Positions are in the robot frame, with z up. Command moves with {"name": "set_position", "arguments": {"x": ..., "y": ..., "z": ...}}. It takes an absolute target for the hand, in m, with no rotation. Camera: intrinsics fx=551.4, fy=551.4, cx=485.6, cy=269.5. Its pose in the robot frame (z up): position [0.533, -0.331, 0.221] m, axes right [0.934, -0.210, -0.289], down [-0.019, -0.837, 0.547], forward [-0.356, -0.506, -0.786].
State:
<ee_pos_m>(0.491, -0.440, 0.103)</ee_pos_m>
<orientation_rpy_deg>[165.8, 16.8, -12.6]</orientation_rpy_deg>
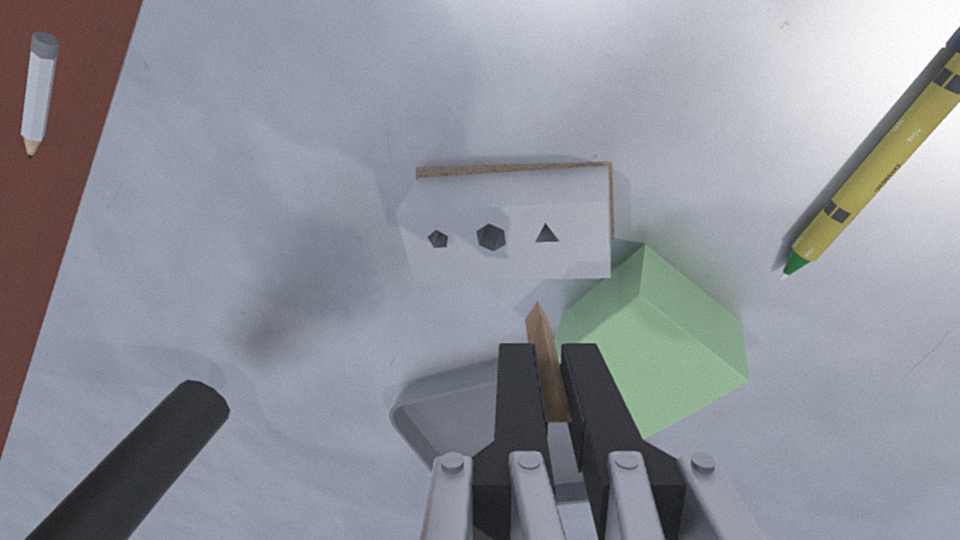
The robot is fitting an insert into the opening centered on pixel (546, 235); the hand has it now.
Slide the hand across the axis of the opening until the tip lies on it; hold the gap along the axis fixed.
{"name": "set_position", "arguments": {"x": 0.493, "y": -0.429, "z": 0.103}}
